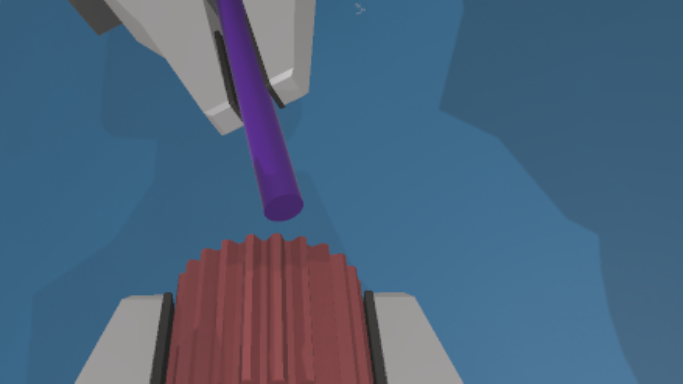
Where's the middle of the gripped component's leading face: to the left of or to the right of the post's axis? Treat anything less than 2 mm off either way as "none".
Left

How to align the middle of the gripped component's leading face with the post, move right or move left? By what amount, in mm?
Right, 4.9 mm

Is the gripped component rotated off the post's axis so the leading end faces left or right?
Right

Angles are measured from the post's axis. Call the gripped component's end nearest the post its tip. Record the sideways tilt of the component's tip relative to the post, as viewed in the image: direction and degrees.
Right, 12°

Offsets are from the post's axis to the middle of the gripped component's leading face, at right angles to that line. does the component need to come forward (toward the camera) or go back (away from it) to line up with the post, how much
back, 2.3 mm

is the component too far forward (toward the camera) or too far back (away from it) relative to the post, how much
too far forward, 2.3 mm

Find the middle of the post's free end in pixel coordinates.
[283, 208]

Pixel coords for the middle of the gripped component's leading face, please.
[269, 288]

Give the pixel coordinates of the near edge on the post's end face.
[281, 195]

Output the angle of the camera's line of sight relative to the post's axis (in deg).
55°

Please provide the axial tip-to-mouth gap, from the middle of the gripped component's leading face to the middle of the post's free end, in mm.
13.3 mm

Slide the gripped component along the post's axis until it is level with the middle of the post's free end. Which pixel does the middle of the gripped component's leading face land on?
[251, 208]

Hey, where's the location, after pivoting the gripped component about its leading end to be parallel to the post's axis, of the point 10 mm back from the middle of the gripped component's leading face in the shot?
[285, 365]
